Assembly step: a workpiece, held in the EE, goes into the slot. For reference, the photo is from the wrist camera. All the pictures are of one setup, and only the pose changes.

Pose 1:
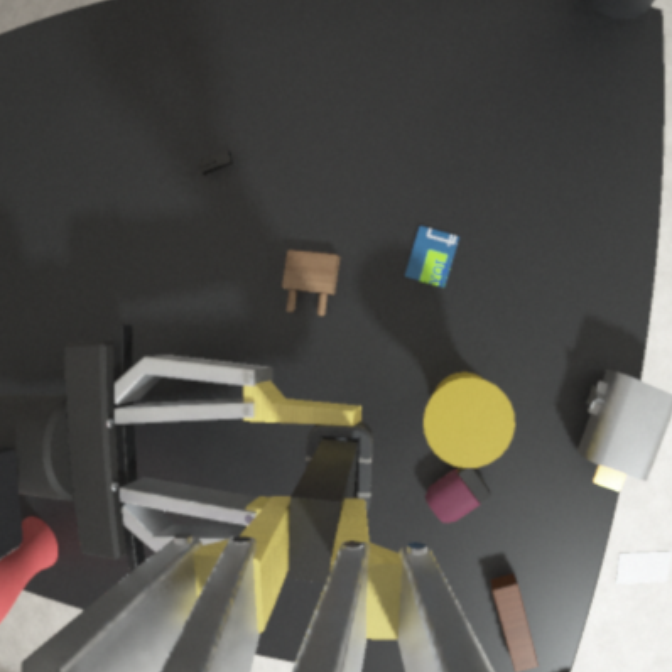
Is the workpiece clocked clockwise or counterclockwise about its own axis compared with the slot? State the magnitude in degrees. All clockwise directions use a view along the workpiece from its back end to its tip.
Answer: 3.6 degrees clockwise

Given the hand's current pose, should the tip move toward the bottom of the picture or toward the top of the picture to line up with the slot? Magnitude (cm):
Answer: 0.01 cm down

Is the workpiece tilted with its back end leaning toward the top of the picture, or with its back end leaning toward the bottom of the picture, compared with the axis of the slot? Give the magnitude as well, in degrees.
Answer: 3.1 degrees down
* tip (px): [338, 471]

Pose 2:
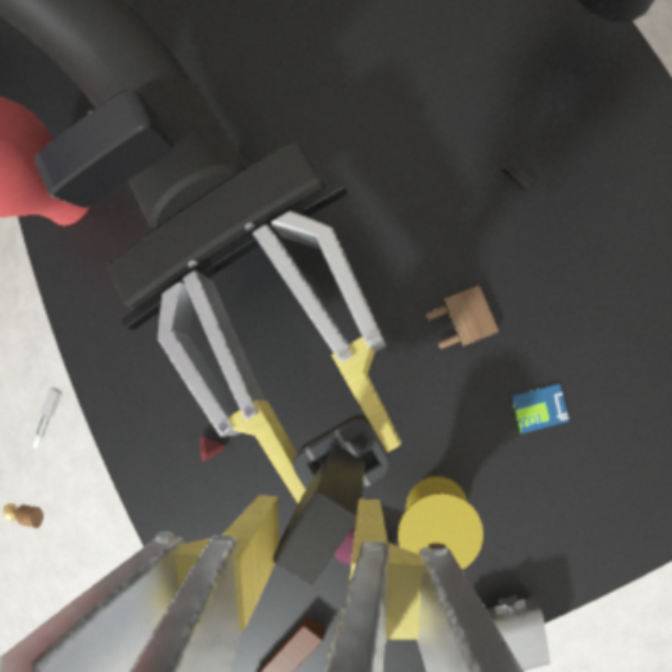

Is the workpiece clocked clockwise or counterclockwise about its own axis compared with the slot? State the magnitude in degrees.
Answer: 26.3 degrees counterclockwise

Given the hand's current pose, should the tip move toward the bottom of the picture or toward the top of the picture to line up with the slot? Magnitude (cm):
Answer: 0.40 cm up

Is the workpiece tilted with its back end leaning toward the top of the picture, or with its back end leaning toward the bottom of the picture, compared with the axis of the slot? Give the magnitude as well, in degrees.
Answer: 0.0 degrees
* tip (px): [333, 478]

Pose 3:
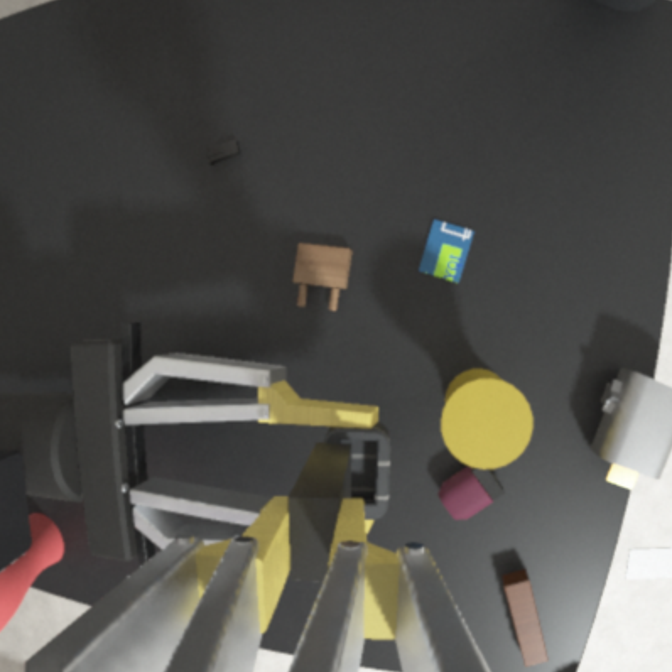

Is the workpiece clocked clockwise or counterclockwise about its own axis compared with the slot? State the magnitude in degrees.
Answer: 0.0 degrees

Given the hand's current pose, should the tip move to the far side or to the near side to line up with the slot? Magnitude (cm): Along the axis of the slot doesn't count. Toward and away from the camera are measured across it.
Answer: 0.28 cm to the near side

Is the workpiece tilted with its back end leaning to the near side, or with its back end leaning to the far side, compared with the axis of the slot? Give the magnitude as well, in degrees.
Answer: 0.0 degrees
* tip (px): [333, 473]

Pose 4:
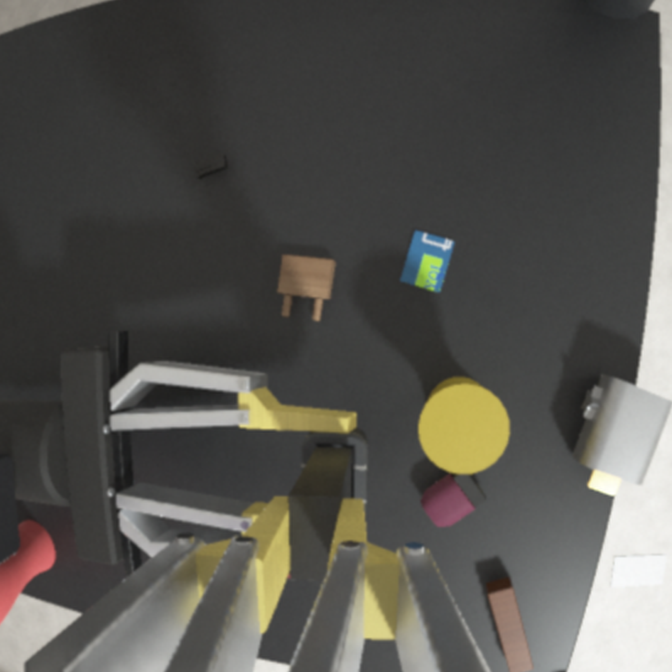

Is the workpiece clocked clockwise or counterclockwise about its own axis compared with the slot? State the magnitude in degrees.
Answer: 0.0 degrees

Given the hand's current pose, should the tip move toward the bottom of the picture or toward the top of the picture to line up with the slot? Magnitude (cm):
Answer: 0.00 cm

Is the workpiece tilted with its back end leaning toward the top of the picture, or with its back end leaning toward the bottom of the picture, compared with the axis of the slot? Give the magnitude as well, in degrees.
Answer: 0.0 degrees
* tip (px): [333, 478]

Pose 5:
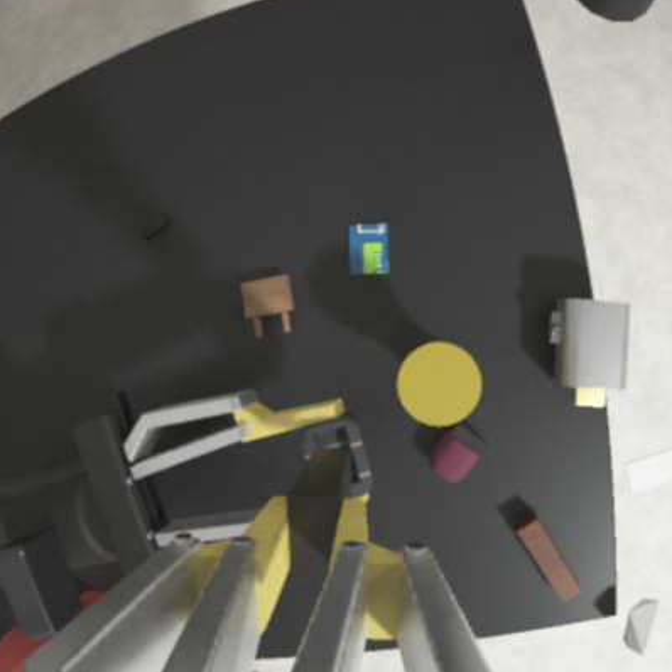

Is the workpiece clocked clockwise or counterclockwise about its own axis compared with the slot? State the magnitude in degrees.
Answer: 14.5 degrees clockwise

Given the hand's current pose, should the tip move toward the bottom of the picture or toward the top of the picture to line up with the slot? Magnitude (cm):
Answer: 0.24 cm up

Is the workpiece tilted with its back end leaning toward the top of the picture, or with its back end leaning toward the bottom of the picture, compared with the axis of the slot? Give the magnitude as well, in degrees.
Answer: 0.0 degrees
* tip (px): [333, 478]

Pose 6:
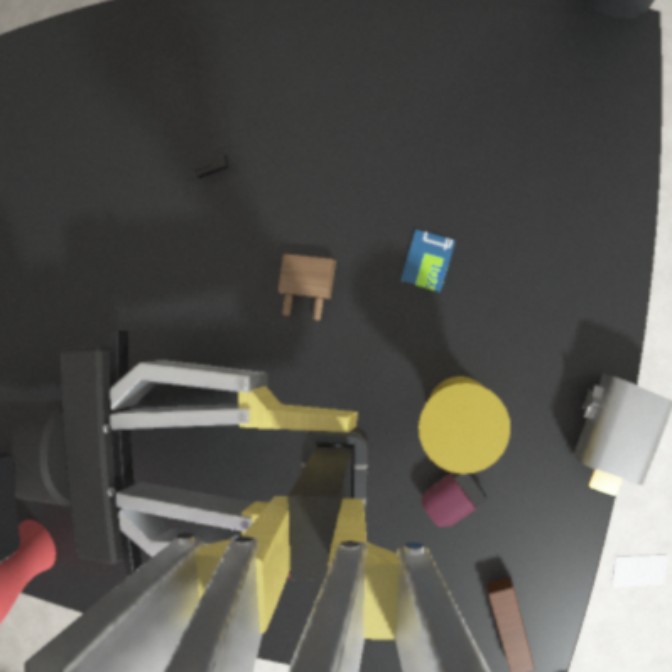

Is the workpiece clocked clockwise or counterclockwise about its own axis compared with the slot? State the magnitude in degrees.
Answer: 0.0 degrees

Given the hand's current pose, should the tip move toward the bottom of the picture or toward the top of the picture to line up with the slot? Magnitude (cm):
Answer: 0.04 cm up

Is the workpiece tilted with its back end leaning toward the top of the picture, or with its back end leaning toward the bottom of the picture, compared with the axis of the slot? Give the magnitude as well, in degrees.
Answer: 0.0 degrees
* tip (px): [333, 478]
